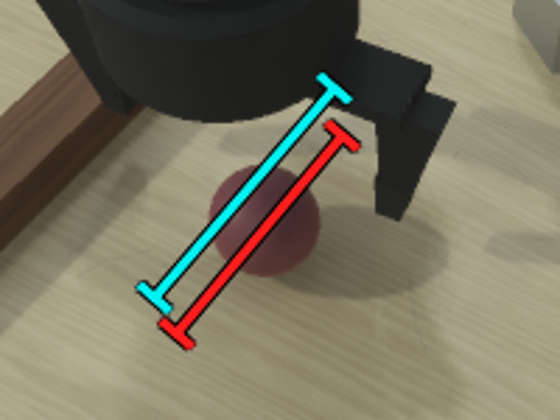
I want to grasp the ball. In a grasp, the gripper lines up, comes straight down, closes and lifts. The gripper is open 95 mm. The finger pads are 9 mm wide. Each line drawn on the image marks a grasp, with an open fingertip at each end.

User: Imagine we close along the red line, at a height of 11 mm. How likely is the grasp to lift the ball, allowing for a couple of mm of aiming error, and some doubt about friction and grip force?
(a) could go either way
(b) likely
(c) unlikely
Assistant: b
